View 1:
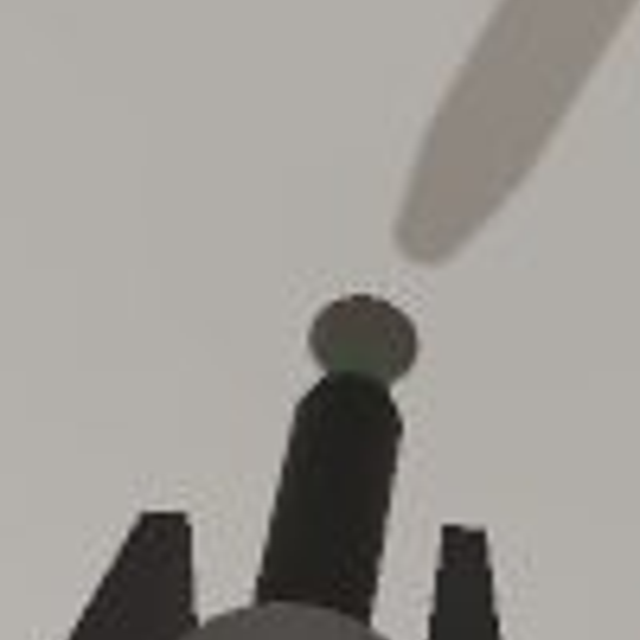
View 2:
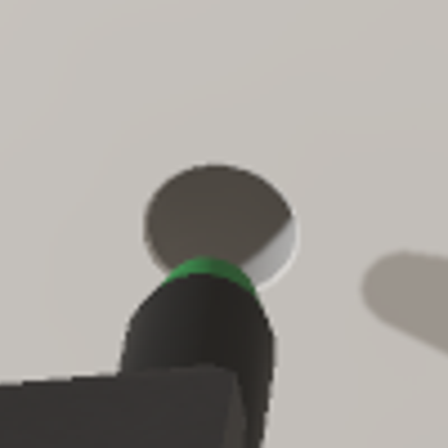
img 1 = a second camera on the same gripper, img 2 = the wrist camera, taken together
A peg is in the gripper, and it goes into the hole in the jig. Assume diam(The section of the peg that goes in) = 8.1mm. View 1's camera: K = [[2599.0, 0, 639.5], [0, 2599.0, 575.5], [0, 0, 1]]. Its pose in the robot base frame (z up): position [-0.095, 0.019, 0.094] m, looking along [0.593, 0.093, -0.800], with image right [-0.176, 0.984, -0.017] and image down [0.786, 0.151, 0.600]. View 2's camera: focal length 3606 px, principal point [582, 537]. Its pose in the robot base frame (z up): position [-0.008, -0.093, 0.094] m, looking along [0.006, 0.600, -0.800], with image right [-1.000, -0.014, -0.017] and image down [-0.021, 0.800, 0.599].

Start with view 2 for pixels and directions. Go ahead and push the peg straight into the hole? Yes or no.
Yes. It's lined up and straight, so guide it straight in.
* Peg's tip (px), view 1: [354, 390]
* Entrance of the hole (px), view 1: [364, 343]
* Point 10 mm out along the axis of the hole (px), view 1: [350, 414]
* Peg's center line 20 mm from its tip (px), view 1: [324, 547]
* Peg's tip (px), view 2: [209, 297]
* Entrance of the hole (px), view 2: [221, 232]
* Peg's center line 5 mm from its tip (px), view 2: [200, 348]
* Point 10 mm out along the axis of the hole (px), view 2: [203, 331]
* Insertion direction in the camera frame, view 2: [0.02, -0.60, 0.80]
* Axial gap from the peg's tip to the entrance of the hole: 6.7 mm
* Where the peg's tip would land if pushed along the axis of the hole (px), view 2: [222, 231]
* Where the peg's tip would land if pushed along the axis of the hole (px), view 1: [363, 342]
